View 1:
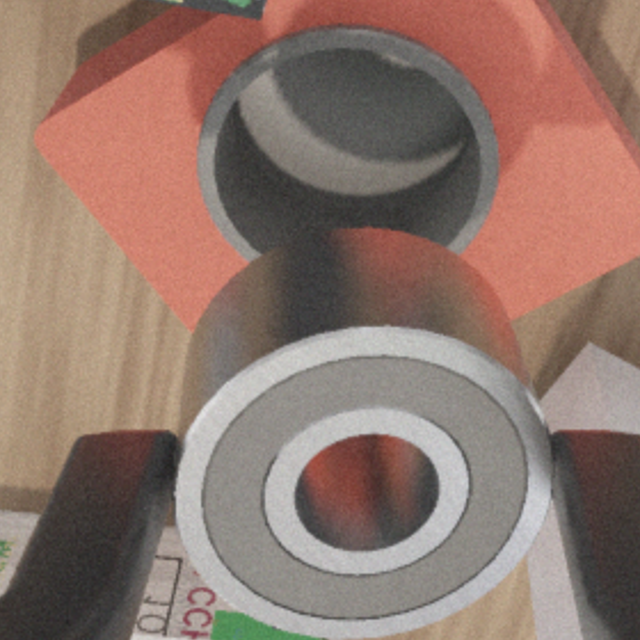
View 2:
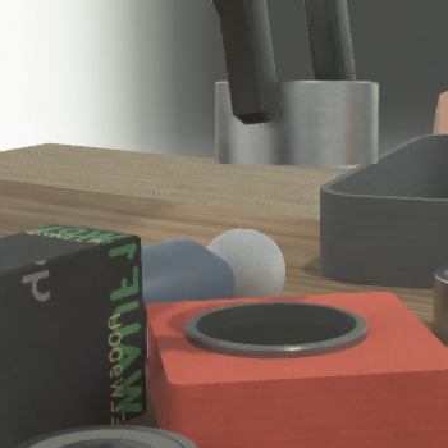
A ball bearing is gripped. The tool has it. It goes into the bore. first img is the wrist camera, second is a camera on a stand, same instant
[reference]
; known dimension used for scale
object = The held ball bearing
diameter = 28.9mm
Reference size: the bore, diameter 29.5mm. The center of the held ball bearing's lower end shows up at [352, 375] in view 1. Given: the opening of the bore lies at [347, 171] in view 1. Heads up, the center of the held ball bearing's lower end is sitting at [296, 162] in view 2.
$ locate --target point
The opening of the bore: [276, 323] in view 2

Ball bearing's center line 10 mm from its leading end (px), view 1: [362, 455]
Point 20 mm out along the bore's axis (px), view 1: [337, 276]
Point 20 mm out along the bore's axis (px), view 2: [275, 215]
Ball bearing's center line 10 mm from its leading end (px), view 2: [297, 106]
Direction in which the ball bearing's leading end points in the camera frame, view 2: [0.00, 0.99, 0.13]
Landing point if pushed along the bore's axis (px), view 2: [298, 322]
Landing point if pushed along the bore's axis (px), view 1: [364, 199]

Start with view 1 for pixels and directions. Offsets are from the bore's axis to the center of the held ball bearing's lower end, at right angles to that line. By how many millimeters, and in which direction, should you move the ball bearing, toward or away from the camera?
3 mm toward the camera

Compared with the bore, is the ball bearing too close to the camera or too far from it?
Too far

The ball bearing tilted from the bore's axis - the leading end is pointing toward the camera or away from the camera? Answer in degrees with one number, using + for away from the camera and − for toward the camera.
3

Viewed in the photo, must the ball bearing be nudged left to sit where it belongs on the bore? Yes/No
Yes

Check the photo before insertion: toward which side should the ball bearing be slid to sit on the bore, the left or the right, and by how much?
The left, 2 mm

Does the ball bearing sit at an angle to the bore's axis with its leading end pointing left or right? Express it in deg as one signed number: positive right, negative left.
-7

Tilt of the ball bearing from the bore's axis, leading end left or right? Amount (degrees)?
Left, 7°
